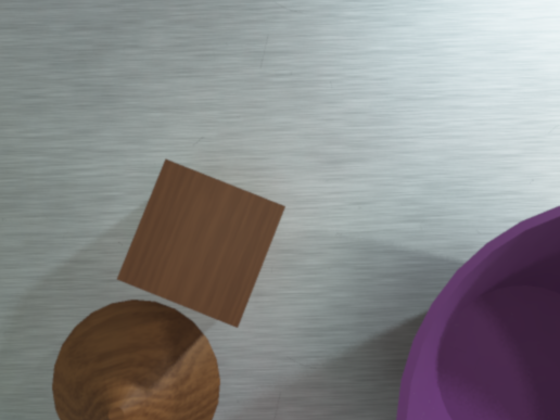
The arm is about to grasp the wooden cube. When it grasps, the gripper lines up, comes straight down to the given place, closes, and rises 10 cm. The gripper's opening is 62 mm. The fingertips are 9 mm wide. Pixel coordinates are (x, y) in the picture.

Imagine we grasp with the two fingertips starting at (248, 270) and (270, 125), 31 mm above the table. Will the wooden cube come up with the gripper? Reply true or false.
false
